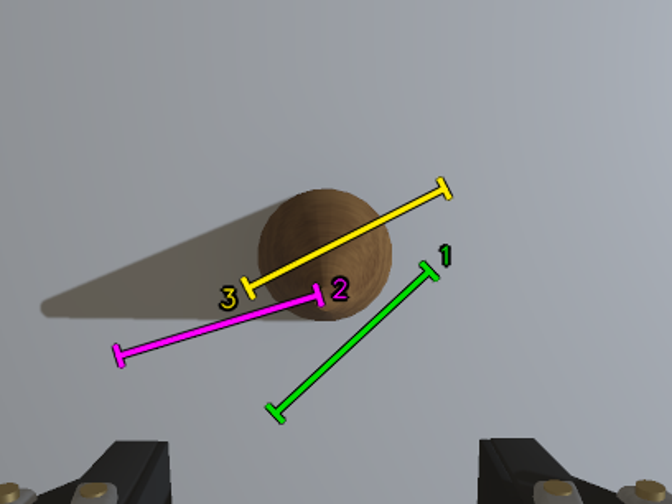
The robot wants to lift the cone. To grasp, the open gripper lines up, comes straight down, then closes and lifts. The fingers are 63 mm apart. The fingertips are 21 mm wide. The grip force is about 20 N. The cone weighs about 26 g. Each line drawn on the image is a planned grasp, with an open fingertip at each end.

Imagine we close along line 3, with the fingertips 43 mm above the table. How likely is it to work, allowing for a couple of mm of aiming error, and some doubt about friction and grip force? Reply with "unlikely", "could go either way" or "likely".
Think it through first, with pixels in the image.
Open fingertips: (248, 288) and (444, 188)
Way in: clear.
The fingers overlap it by 22 mm from their tips.
Width at the pads: 19 mm
Once gripped, the pads press on it about 15° from head-on.
Weight: about 26 g
Center of mass: (325, 266), 4 mm horizontally from the middle of where it's gripped
The pads can hold that.
Answer: likely
